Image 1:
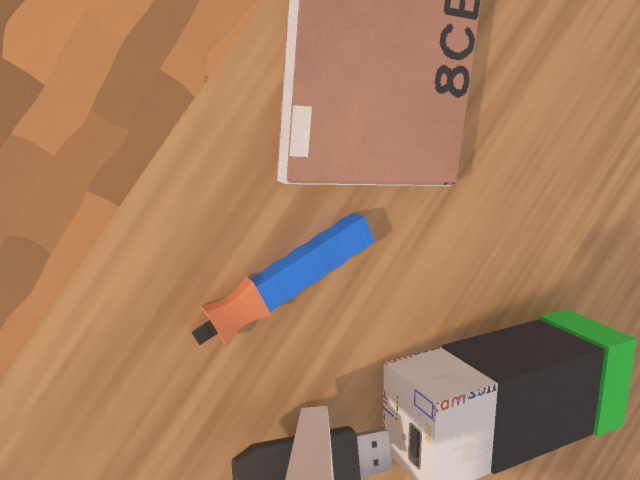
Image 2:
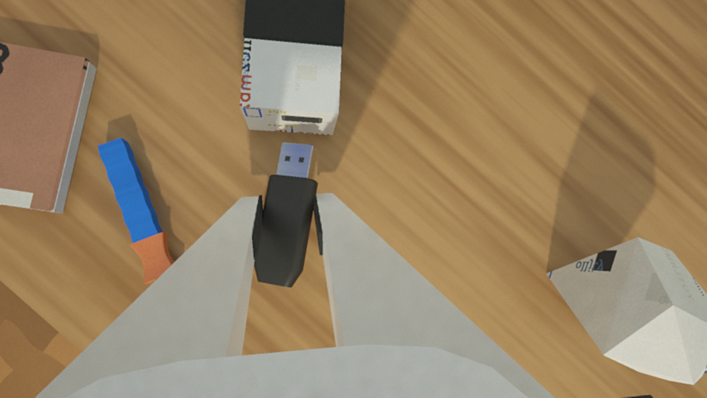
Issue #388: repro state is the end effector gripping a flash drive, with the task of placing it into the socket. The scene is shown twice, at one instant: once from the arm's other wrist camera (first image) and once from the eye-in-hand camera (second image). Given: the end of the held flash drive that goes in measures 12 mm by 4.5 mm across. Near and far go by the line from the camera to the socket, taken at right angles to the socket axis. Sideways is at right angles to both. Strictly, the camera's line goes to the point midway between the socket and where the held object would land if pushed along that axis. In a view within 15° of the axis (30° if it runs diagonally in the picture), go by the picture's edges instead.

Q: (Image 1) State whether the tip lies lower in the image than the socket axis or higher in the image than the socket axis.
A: Higher
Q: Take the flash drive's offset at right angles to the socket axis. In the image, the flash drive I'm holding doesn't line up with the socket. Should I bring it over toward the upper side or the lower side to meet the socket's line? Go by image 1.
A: lower
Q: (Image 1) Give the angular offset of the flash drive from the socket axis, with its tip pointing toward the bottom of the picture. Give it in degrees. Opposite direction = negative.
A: 5.4
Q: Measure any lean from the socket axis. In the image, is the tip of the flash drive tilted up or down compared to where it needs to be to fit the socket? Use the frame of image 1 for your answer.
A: down
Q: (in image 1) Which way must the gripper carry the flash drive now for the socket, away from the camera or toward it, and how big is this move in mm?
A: Toward the camera, 2 mm.
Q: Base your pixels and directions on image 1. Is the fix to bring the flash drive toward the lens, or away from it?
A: Toward the lens, 2 mm.
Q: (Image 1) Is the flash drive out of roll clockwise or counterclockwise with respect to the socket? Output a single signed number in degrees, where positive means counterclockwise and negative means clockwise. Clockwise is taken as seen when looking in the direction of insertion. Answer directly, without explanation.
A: 23.0
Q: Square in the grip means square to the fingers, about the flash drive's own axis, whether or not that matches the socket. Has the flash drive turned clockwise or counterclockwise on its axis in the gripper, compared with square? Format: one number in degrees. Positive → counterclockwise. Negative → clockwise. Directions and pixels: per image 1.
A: 23.0
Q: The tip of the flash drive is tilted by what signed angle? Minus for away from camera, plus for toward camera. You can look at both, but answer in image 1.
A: -4.3°
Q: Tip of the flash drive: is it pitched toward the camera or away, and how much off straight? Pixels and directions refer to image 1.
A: Away, 4.3°
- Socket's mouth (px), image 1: (414, 445)
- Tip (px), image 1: (386, 448)
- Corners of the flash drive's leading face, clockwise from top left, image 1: (380, 428), (388, 429), (392, 470), (384, 467)
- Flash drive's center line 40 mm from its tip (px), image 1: (266, 474)
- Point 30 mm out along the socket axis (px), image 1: (329, 475)
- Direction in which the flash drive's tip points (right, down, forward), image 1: [0.89, -0.02, 0.46]
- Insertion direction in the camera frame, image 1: [0.89, -0.14, 0.43]
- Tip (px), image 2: (299, 145)
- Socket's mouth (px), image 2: (302, 119)
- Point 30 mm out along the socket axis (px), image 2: (297, 204)
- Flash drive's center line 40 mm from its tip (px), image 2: (279, 257)
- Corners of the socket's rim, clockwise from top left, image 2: (283, 115), (320, 118), (319, 122), (284, 120)
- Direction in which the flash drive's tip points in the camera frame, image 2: [0.16, -0.98, 0.13]
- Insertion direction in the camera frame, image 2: [0.04, -0.99, 0.13]
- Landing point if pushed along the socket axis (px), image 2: (301, 121)
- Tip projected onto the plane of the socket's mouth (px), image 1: (410, 440)
